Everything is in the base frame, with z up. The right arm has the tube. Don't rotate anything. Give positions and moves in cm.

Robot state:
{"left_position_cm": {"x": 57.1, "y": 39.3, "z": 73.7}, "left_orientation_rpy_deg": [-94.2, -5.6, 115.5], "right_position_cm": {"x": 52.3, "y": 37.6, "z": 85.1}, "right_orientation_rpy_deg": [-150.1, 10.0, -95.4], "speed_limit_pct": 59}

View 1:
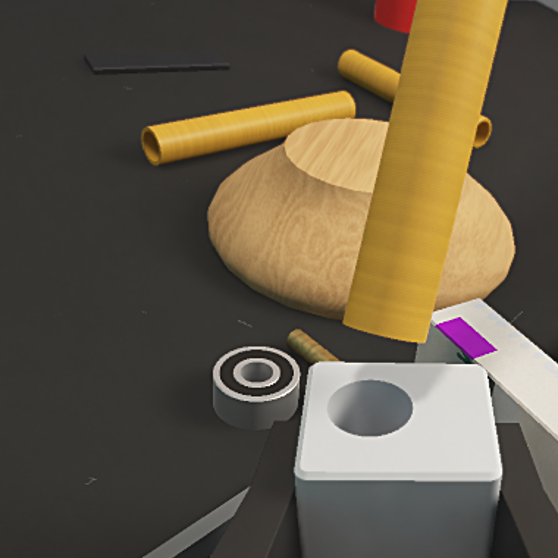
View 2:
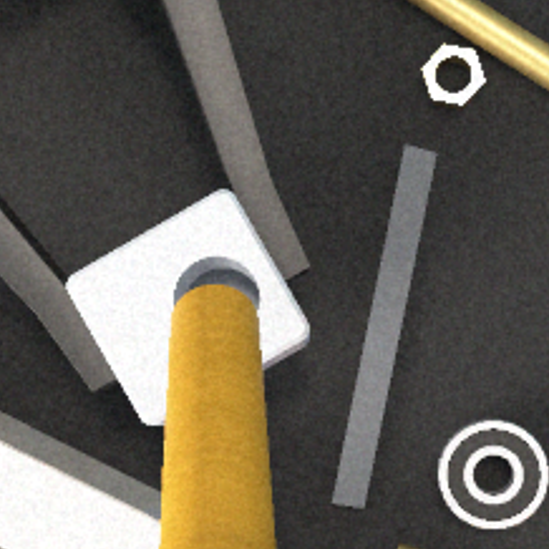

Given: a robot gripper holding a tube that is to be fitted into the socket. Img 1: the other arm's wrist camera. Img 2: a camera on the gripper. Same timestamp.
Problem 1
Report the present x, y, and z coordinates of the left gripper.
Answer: {"x": 57.1, "y": 39.3, "z": 73.7}

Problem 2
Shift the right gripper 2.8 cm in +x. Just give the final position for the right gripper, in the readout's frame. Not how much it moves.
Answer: {"x": 55.1, "y": 37.6, "z": 85.1}
